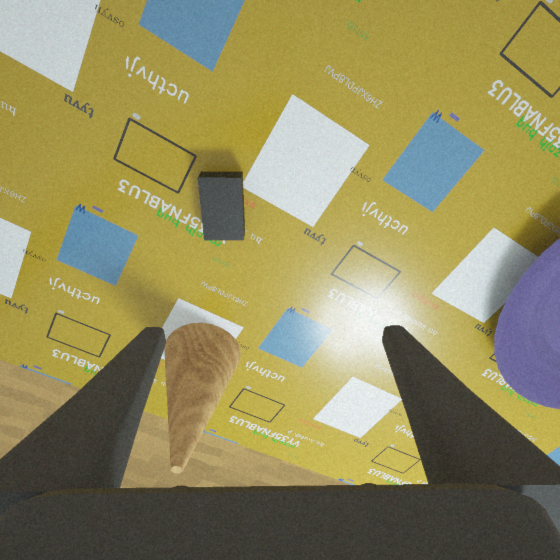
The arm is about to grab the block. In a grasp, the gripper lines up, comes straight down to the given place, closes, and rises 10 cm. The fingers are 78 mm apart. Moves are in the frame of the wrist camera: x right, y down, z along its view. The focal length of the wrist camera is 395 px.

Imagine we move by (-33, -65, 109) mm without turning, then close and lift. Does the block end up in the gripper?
Yes.

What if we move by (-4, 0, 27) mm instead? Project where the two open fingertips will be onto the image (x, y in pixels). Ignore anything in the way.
(175, 326) and (358, 325)

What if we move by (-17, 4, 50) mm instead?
(160, 329) and (321, 328)

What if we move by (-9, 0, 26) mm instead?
(162, 327) and (346, 325)

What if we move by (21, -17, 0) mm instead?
(223, 287) and (440, 286)
